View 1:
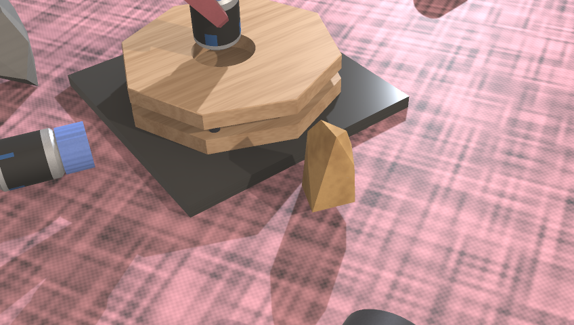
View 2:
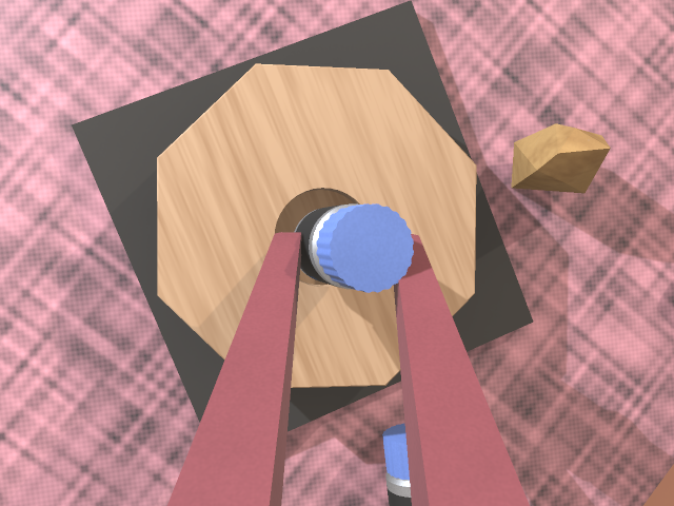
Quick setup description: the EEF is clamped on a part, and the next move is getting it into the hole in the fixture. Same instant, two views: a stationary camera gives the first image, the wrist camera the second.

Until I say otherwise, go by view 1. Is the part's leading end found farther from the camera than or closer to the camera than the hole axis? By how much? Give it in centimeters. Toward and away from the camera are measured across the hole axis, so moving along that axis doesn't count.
Closer, 0.03 cm
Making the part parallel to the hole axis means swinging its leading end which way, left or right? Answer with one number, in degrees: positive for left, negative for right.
-1
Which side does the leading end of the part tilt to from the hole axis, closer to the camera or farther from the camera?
Farther
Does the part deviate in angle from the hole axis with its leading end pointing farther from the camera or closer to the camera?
Farther
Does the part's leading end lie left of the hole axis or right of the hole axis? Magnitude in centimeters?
Left, 0.20 cm
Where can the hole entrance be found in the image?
(223, 49)
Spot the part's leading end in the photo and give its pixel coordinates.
(217, 38)
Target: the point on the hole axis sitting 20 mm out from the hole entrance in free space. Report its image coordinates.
(219, 9)
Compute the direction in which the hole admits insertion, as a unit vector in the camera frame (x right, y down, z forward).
[0.03, 0.76, 0.65]
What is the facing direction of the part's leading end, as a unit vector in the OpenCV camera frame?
[0.00, 0.65, 0.76]
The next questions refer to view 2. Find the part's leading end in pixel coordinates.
(326, 244)
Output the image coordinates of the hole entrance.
(324, 237)
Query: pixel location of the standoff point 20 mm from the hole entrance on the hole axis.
(332, 237)
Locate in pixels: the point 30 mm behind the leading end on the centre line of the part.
(359, 247)
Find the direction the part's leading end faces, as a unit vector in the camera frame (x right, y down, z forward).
[-0.28, -0.03, 0.96]
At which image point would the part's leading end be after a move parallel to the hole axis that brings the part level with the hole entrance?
(324, 244)
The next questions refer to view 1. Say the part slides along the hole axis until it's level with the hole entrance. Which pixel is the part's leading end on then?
(218, 49)
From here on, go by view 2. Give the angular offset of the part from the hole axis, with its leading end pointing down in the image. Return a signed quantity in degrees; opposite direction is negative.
0
